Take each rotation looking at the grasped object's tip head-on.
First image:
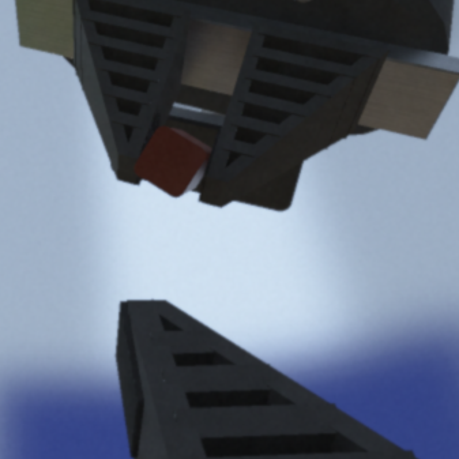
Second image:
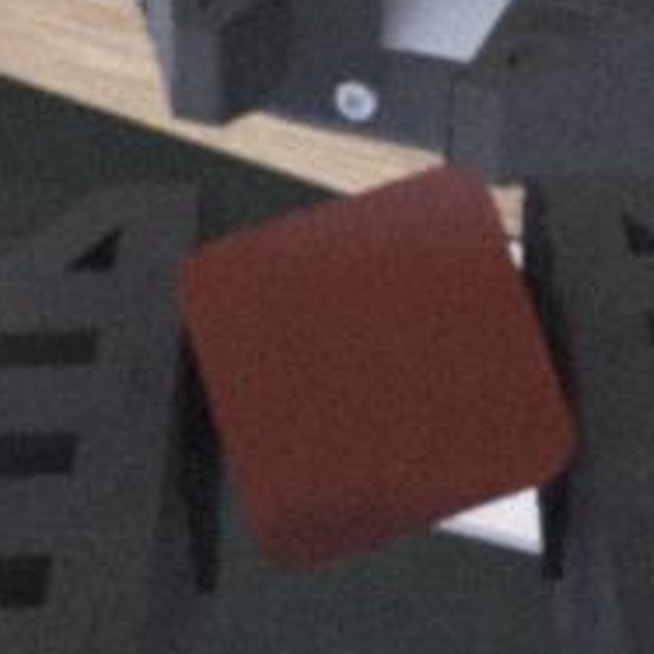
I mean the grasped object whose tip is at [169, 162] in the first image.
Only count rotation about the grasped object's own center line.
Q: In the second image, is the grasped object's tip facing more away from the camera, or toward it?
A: away

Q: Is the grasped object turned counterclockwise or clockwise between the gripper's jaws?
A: clockwise

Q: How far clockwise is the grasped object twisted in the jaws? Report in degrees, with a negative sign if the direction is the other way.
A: 17

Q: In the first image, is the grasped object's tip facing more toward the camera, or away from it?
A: toward
